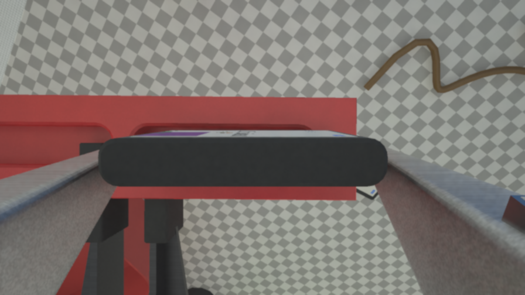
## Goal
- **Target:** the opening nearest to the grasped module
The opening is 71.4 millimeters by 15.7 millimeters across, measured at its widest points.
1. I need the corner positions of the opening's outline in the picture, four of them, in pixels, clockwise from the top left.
(131, 125), (315, 127), (315, 167), (130, 166)

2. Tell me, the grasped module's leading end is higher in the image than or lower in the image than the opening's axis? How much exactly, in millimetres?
Higher, 0.5 mm

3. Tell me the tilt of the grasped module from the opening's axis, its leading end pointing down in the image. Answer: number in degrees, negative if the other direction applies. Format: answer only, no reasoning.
-6

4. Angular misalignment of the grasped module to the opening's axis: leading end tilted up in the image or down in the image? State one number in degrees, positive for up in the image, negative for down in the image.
6

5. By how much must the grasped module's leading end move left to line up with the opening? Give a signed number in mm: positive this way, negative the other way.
10.8

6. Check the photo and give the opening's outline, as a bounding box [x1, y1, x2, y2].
[130, 125, 315, 167]

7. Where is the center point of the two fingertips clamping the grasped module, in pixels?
(248, 148)

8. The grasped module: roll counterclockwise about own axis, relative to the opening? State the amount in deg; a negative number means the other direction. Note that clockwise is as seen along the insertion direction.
1

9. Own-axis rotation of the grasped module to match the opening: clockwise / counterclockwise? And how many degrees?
Clockwise, 1°

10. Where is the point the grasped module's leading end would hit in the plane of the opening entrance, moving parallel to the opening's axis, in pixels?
(250, 145)

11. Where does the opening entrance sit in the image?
(223, 146)

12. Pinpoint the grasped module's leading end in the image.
(250, 145)

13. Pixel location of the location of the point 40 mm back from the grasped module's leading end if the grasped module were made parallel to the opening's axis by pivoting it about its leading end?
(244, 142)

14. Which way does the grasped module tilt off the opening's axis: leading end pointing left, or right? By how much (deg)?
0°

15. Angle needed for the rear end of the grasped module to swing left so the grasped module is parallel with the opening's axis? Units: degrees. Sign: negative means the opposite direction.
0
